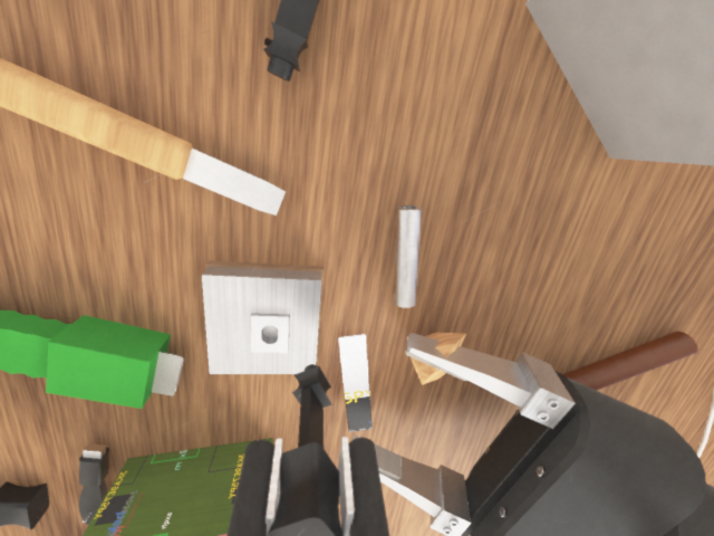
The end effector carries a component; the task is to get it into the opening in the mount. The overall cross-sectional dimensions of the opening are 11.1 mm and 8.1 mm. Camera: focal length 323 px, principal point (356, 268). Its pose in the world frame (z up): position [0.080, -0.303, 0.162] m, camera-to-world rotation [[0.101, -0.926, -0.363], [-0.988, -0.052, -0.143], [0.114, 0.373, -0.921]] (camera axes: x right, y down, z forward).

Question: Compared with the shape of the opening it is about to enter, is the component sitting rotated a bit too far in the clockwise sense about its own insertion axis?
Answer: No
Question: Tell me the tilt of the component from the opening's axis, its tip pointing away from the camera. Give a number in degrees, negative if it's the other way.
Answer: -4
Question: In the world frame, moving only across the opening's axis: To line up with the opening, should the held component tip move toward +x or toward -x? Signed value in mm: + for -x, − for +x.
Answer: -3.6
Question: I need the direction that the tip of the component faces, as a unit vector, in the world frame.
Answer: [0.07, 0.00, -1.00]
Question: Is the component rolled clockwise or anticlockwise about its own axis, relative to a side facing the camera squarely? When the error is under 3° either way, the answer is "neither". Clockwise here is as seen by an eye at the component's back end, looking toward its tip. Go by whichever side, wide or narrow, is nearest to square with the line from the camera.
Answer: anticlockwise
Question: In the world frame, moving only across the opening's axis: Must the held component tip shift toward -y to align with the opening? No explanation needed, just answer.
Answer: no
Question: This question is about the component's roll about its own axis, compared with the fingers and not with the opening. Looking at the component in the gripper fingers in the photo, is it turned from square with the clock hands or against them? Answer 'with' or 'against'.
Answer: against
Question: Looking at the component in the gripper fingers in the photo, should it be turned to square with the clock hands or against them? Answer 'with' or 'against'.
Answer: with
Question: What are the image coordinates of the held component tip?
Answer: (313, 371)
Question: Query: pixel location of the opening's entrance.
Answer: (269, 335)
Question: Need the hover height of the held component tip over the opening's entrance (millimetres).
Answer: 23.2 mm
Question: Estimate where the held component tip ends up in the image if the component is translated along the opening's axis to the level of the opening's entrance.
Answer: (313, 342)
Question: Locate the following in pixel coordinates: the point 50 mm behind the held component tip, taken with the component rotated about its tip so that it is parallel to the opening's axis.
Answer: (311, 478)
